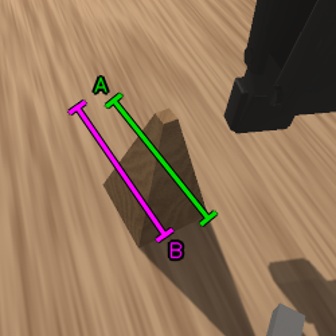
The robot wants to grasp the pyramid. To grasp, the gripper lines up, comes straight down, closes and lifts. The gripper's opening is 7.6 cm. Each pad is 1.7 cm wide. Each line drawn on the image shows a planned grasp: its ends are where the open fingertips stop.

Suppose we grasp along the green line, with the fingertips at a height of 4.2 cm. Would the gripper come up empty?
No.
